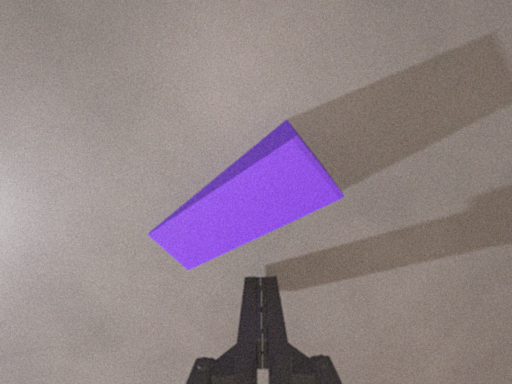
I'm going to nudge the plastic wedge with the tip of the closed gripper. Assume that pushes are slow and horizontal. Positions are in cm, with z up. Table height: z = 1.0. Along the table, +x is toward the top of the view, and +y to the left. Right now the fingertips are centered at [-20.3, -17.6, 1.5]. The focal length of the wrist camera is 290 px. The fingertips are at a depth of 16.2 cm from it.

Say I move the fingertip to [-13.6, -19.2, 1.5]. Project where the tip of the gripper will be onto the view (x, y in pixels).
[295, 176]

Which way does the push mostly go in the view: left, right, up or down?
up

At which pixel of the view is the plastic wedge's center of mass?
[251, 195]

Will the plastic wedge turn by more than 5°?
Yes.
